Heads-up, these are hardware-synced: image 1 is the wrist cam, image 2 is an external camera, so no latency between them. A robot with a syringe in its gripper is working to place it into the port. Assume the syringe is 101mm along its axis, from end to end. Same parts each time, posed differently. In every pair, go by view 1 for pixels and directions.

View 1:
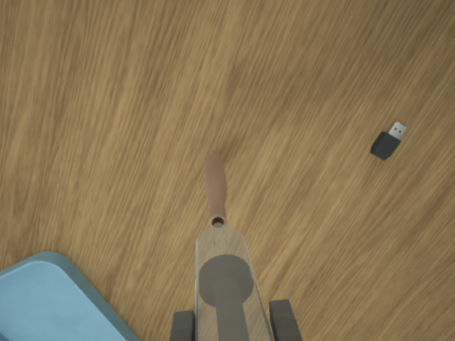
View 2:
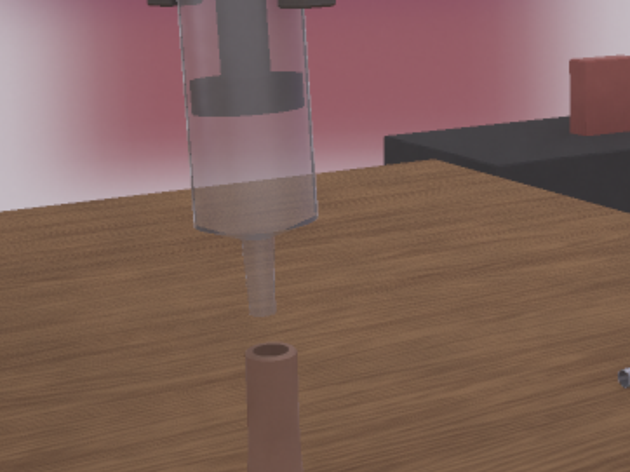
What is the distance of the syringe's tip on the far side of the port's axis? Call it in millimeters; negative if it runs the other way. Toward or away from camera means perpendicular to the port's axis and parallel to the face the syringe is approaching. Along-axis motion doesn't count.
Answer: -2.0

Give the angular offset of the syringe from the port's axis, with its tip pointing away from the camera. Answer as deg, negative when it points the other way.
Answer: 0

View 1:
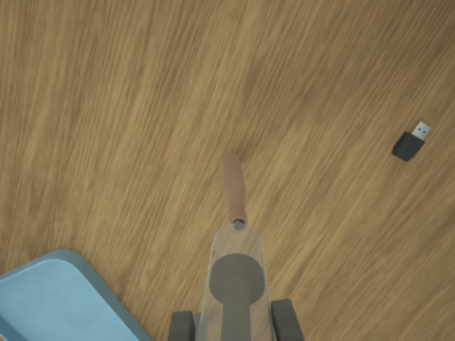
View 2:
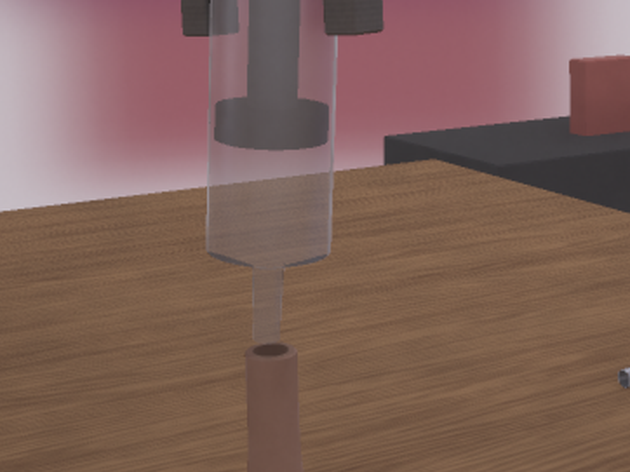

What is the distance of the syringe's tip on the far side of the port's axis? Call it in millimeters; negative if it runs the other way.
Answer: -1.8

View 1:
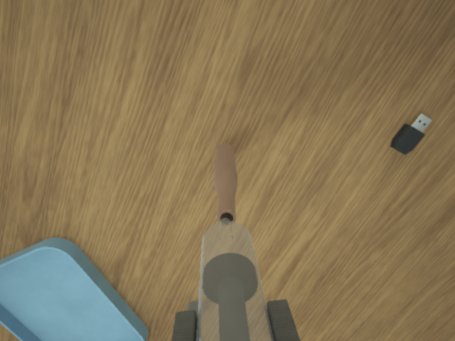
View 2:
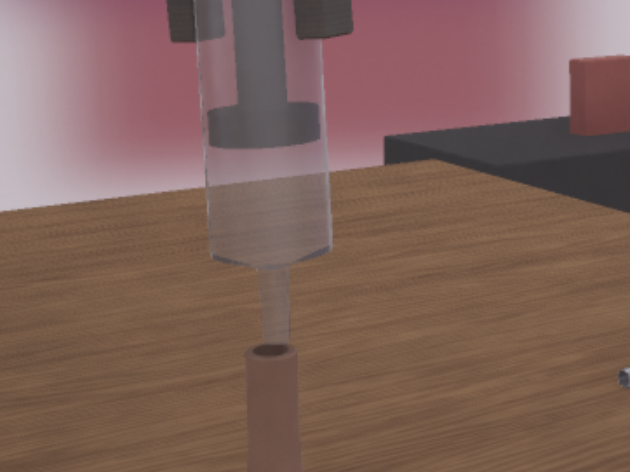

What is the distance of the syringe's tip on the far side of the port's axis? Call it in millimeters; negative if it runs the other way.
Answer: 1.0

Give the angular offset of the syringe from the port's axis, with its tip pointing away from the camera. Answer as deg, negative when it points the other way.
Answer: 0

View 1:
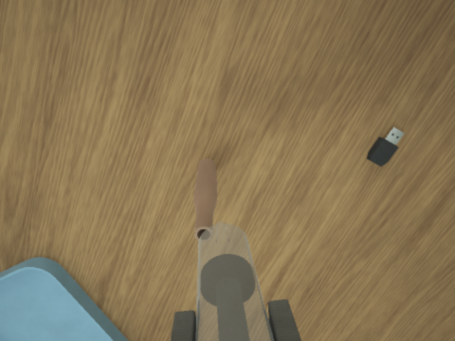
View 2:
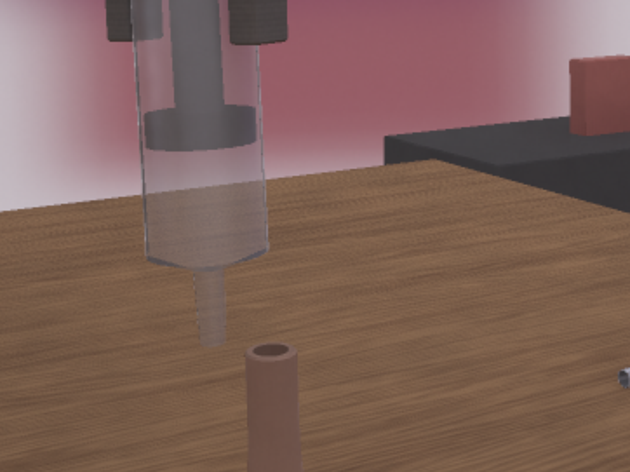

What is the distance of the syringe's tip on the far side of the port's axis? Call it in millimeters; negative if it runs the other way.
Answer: -6.4

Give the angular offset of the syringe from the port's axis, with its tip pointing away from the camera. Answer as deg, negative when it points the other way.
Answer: 0
